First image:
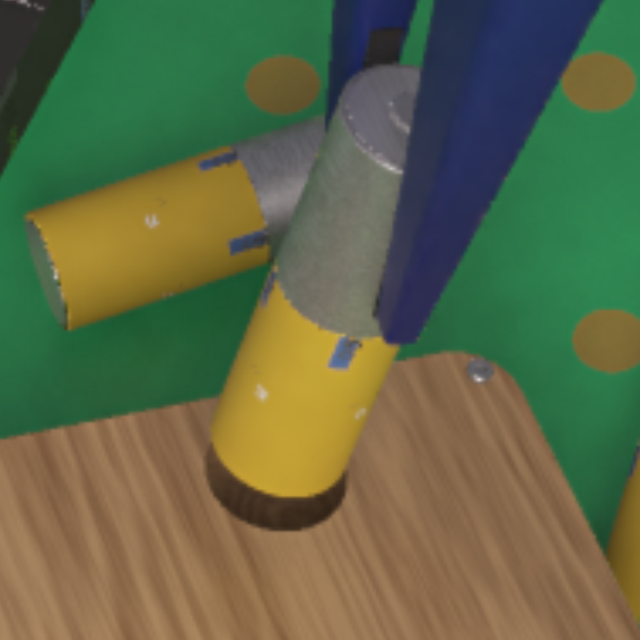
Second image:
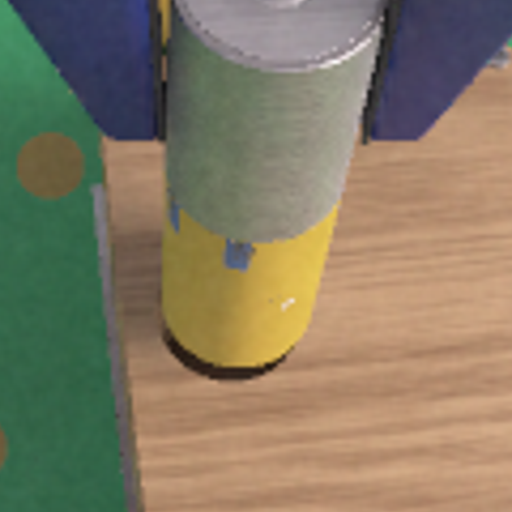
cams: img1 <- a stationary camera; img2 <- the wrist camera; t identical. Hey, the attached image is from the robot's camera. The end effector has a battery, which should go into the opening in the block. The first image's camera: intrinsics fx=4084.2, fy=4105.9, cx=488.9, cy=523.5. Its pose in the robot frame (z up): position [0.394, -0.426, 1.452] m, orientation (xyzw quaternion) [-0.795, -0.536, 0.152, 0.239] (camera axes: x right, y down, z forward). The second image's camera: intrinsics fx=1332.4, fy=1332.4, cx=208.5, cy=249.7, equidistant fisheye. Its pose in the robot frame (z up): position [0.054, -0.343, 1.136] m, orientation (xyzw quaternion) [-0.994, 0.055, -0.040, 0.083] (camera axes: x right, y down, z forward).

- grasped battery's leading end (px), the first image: (278, 442)
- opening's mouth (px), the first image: (276, 473)
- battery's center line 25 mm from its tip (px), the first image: (324, 333)
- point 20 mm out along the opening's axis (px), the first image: (298, 389)
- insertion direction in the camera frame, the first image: [-0.20, 0.59, 0.78]
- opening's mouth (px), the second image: (229, 310)
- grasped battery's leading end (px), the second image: (237, 299)
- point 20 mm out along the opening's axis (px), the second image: (238, 261)
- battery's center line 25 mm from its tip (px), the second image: (249, 211)
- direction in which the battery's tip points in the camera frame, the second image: [-0.04, 0.46, 0.89]
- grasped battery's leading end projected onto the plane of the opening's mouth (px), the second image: (233, 318)
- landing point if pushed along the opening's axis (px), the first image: (269, 476)

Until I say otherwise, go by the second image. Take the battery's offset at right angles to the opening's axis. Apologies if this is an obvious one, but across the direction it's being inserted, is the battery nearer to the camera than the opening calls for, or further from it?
nearer

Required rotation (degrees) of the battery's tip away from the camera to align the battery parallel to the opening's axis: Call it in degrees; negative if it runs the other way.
6

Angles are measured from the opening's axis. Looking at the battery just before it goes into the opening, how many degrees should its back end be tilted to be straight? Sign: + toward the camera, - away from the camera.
+6°

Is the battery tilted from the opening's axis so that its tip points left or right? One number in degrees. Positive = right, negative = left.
1
